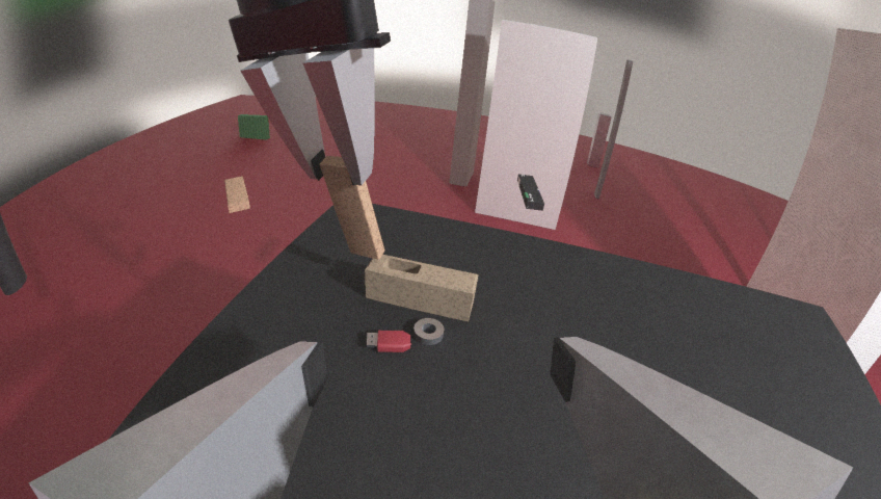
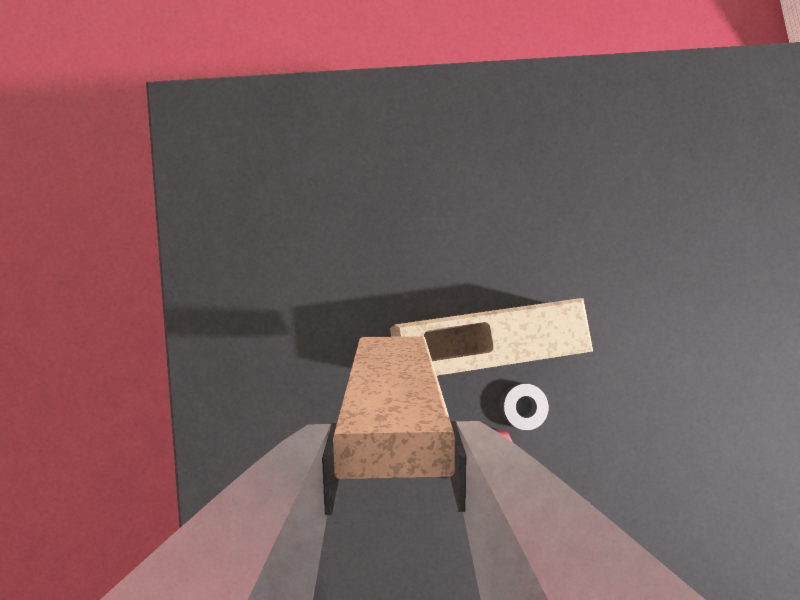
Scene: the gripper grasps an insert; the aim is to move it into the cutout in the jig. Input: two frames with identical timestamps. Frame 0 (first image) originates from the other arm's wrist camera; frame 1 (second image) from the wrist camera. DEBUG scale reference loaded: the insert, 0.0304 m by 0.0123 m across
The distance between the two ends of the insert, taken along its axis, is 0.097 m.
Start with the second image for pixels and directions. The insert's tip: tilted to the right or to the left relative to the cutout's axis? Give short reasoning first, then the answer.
Tip at [392, 349]
50 mm back along its center line: [393, 387]
If it were straight, that would be at [403, 347]
The difference has a component of 9.8 px to the left
At about 2.8 px/mm, that's 9.8 / 2.8 = 3.5 mm
Its rear end leans asin(3.5 / 50) = 4° that way, so its tip points to the right
=> right

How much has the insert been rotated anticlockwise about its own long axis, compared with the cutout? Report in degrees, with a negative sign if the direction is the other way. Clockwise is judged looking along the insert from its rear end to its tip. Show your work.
Across its tip, its midline runs from [359, 350] to [425, 348]
Matched to the cutout, that would run from [360, 353] to [424, 345]
So it's rolled about 7° clockwise
=> -7

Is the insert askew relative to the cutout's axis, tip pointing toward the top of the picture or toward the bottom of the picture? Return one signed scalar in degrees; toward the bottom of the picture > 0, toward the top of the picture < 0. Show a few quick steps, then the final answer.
Tip at [392, 349]
50 mm back along its center line: [393, 387]
If it were straight, that would be at [403, 347]
The difference has a component of 40.2 px toward the bottom of the picture
At about 2.84 px/mm, that's 40.2 / 2.84 = 14.2 mm
Its rear end leans asin(14.2 / 50) = 16° that way, so its tip points toward the top of the picture
=> -16

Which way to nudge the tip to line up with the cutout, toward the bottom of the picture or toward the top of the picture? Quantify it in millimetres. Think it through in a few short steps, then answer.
Tip at [392, 349], cutout at [458, 341]
Gap along the axis ≈ 7.0 mm
Pushed straight in, it lands at [391, 349]
Its miss has a component of 8.3 px toward the bottom of the picture
Scale that way ≈ 2.07 px/mm
Offset = 8.3 / 2.07 = 4.0 mm
=> up, 4.0 mm
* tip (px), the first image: [367, 251]
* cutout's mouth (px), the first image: [401, 265]
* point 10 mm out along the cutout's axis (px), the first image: [402, 256]
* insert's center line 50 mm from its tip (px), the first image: [354, 209]
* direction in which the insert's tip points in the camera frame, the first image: [0.08, 0.68, 0.73]
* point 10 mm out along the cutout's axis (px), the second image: [463, 340]
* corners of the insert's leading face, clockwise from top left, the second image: [359, 337], [425, 336], [425, 361], [360, 362]
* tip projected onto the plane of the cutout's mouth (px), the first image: [367, 257]

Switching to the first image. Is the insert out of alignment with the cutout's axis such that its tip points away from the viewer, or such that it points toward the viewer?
away

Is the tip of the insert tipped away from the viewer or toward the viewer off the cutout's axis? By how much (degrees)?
away, 13°
